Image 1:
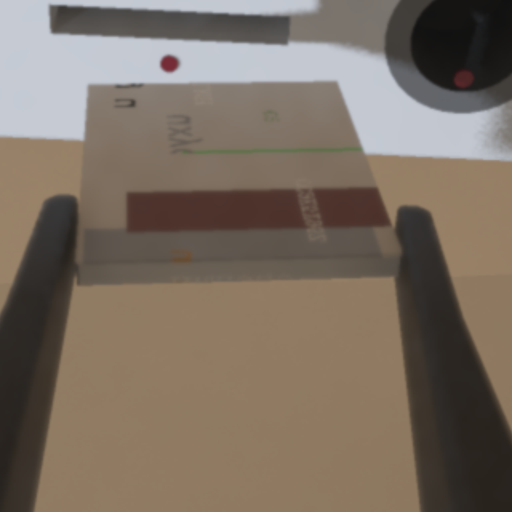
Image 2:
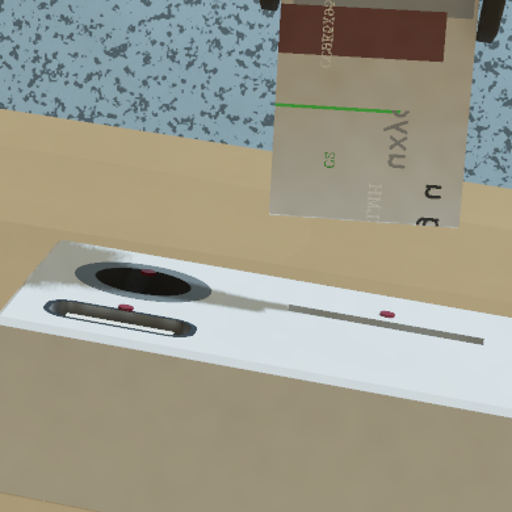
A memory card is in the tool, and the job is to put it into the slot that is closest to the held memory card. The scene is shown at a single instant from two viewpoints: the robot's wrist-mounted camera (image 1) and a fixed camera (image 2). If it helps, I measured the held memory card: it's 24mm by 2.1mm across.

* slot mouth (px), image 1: [169, 25]
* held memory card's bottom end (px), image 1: [213, 91]
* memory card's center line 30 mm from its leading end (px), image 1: [238, 256]
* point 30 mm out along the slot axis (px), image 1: [147, 191]
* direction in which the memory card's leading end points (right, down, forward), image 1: [-0.08, -0.53, 0.84]
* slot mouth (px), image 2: [385, 324]
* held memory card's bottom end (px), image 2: [363, 219]
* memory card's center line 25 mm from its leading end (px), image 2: [377, 29]
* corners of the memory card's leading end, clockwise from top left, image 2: [270, 209], [459, 223], [458, 228], [268, 215]
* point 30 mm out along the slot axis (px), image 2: [426, 97]
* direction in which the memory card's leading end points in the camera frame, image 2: [0.01, 0.92, 0.40]
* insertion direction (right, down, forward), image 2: [-0.11, 0.95, 0.31]
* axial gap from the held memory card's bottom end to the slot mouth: 13.3 mm
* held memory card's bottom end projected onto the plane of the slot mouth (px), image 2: [345, 317]
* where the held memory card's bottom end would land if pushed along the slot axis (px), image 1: [217, 26]
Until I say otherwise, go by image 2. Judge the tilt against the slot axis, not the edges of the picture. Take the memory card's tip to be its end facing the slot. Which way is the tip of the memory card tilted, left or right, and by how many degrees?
Right, 5 degrees
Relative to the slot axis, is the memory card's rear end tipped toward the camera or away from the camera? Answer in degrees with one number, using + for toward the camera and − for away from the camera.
7
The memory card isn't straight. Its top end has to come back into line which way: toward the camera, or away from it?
away
